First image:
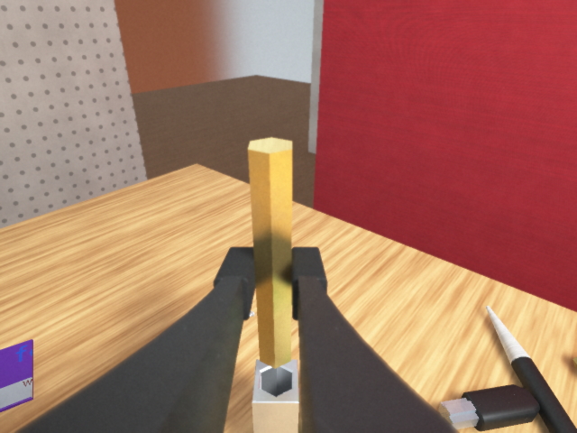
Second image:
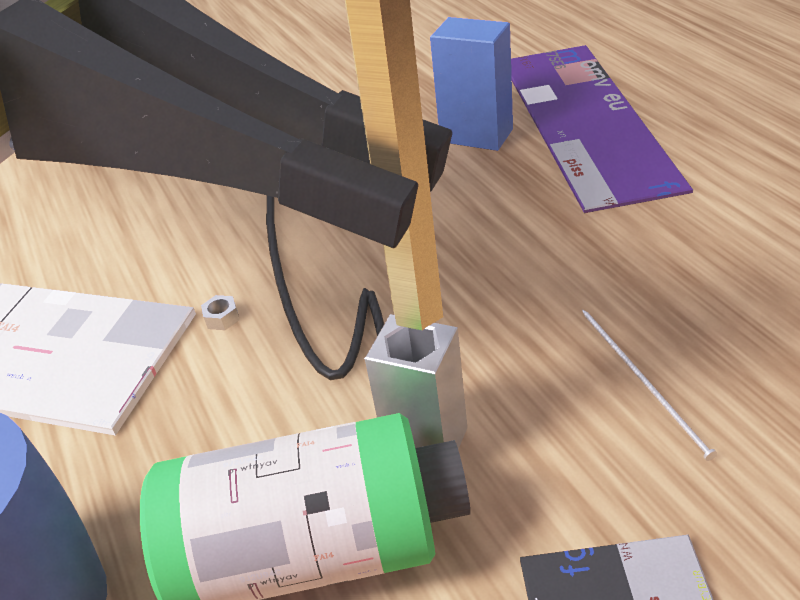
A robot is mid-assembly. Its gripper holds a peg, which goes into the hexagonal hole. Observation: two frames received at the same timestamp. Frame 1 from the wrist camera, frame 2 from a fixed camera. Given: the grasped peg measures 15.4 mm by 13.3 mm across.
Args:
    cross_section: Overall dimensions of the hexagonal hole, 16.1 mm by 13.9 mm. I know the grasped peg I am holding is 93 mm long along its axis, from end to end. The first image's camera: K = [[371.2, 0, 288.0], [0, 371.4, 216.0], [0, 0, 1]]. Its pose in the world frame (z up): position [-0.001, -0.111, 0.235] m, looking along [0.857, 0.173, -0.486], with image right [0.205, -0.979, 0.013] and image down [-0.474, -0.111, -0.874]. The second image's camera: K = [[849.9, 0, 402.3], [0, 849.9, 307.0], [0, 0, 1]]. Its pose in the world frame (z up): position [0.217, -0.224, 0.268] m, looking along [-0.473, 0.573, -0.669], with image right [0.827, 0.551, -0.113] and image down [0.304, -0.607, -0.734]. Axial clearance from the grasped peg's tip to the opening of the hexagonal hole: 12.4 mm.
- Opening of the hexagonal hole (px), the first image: (276, 379)
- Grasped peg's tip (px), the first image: (275, 353)
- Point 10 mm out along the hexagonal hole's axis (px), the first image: (276, 363)
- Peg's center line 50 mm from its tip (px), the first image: (273, 259)
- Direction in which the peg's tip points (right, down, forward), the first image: [0.00, 0.87, 0.49]
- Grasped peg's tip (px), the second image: (417, 312)
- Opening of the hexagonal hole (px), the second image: (411, 341)
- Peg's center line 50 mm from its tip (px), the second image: (397, 160)
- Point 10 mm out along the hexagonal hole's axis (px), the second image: (407, 317)
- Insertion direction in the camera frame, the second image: [0.11, 0.73, 0.67]
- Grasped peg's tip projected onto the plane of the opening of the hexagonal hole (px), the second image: (422, 343)
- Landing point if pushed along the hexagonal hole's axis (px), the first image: (275, 373)

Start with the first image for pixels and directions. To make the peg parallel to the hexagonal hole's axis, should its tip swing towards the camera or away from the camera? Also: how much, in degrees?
0°

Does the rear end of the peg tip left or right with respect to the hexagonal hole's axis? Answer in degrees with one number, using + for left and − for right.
1

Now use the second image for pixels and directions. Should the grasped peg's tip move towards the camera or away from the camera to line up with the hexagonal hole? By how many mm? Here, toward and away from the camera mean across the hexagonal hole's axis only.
Away, 1.2 mm

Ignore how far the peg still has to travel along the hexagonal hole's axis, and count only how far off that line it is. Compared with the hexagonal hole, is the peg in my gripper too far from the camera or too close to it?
It's too close to the camera.

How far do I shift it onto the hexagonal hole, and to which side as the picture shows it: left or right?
3.0 mm to the left

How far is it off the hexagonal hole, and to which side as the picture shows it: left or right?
3.0 mm to the right

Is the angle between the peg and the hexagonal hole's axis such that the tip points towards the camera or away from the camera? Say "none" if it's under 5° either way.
none
